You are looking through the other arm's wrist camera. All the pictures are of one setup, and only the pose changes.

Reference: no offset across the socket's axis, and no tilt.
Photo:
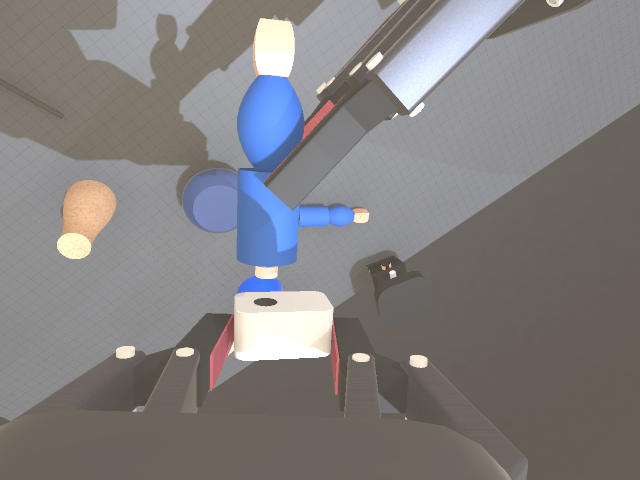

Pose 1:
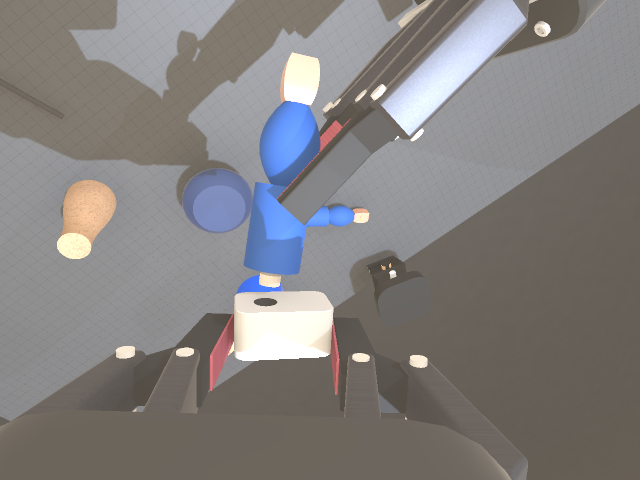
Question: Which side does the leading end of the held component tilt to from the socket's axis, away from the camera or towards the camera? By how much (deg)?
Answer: towards, 6°
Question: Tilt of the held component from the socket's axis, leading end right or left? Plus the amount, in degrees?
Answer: left, 7°
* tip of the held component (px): [269, 284]

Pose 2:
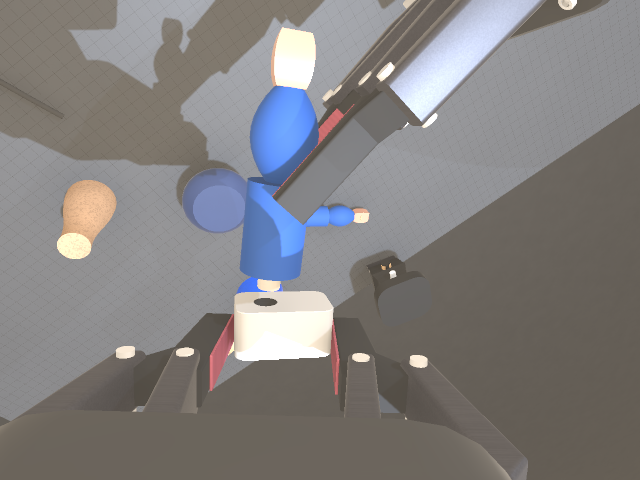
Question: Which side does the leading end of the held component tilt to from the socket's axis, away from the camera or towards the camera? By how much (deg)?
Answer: away, 2°
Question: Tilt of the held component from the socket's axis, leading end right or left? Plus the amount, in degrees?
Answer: left, 4°
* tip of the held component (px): [268, 287]

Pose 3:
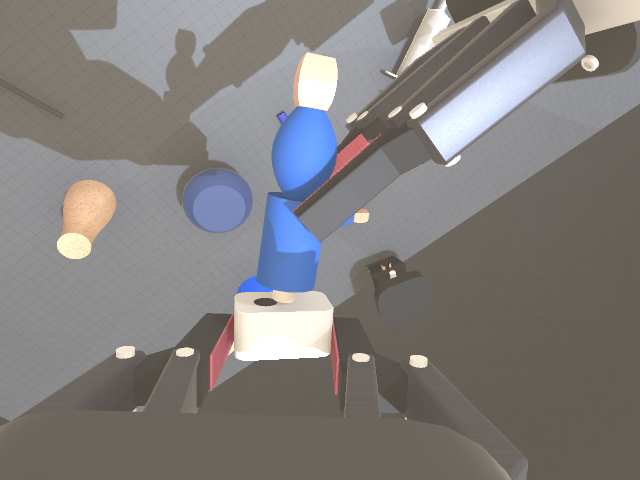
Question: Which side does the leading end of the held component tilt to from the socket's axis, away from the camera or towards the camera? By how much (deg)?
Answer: 0°
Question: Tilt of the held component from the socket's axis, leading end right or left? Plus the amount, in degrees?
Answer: left, 6°
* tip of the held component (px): [283, 299]

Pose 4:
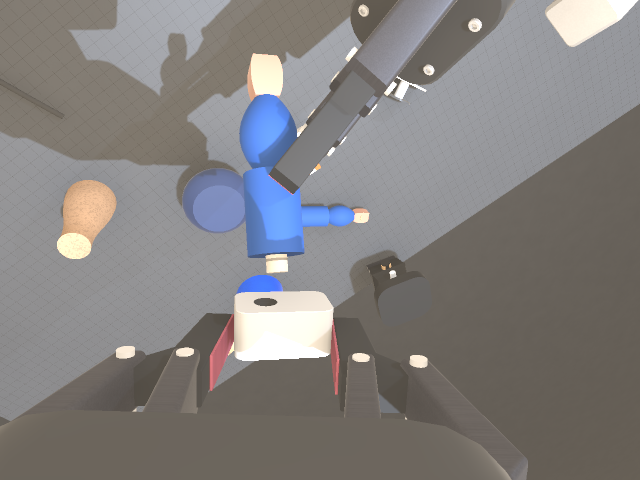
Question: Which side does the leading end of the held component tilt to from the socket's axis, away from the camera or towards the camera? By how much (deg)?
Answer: towards, 20°
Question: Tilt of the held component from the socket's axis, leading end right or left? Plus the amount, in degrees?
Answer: right, 6°
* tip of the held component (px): [277, 272]

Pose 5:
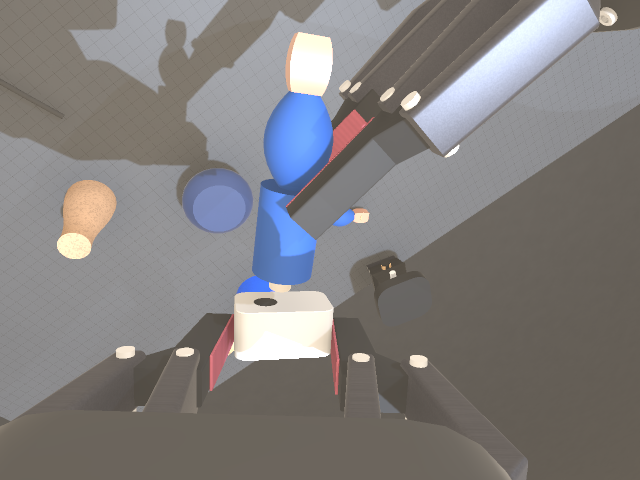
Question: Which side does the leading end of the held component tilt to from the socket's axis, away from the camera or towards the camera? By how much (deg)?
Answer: away, 9°
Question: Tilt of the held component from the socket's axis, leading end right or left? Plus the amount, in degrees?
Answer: left, 4°
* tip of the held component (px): [279, 287]

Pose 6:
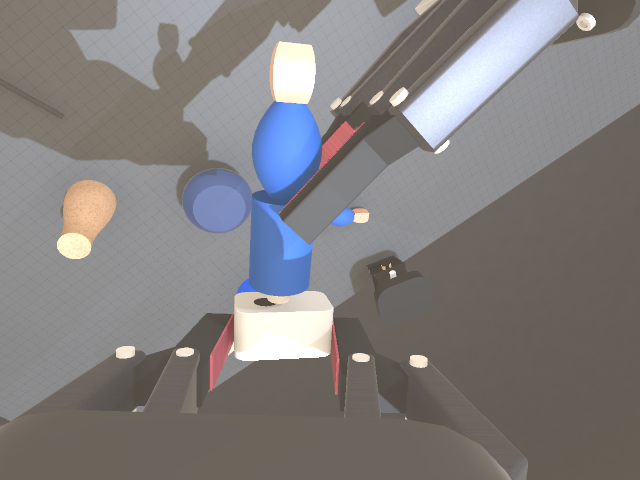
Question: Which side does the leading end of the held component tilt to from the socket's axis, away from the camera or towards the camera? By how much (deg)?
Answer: away, 7°
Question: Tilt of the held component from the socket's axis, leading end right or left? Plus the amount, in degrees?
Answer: left, 1°
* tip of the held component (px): [278, 298]

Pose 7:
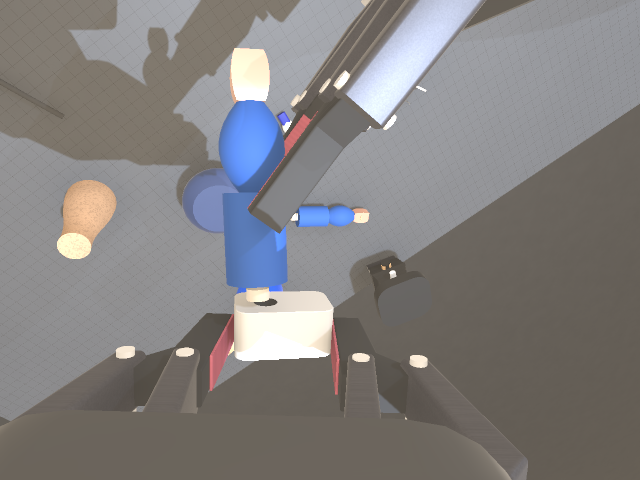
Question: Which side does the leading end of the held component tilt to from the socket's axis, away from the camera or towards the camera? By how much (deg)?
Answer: towards, 7°
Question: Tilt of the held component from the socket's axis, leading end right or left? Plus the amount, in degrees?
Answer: right, 4°
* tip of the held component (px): [258, 299]
